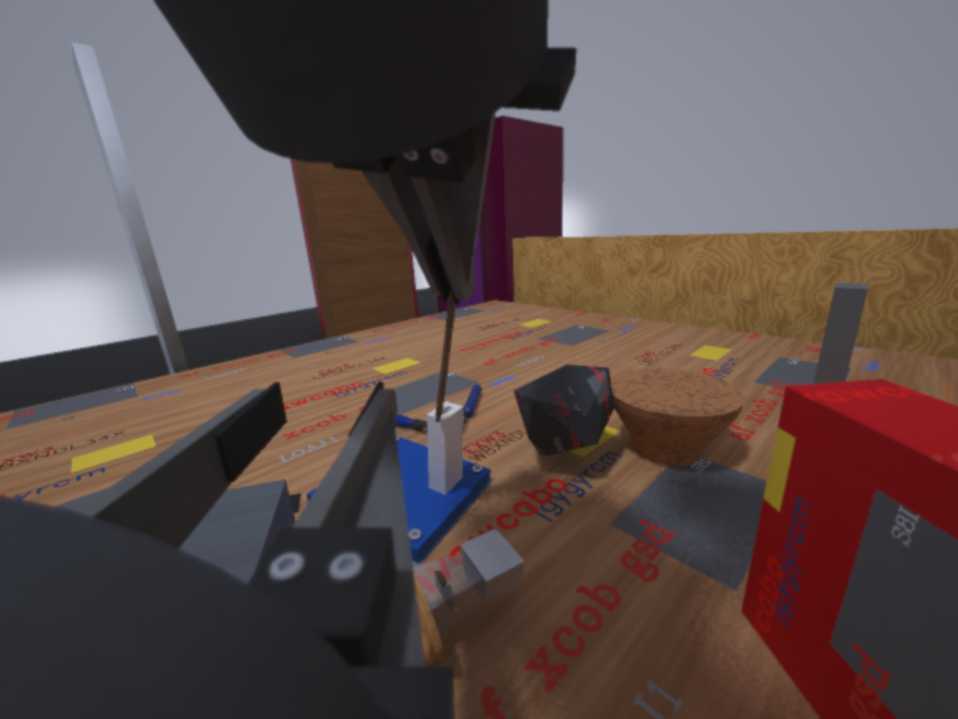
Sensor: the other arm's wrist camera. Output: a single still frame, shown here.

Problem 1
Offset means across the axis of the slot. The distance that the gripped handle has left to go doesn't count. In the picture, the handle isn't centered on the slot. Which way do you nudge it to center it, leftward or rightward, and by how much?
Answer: Rightward, 3.5 mm
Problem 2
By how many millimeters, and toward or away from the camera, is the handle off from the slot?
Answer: 11.6 mm toward the camera.
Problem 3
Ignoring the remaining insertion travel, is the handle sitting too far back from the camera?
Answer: No.
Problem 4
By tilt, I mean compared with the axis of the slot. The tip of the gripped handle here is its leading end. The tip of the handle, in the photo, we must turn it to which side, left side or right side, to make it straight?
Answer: right
